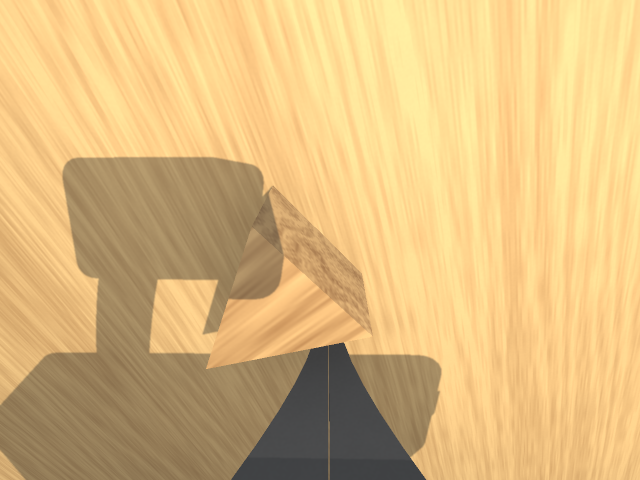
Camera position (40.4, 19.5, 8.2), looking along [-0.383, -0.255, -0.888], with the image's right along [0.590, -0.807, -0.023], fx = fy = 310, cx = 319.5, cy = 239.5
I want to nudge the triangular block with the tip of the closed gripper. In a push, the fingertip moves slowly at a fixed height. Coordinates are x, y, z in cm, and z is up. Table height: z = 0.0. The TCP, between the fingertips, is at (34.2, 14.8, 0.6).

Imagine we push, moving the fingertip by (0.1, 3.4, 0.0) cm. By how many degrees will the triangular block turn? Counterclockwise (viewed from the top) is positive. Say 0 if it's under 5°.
-25

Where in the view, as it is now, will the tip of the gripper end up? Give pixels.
(241, 290)

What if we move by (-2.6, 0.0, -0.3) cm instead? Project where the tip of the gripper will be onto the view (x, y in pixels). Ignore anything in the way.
(287, 377)

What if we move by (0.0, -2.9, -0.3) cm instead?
(392, 371)
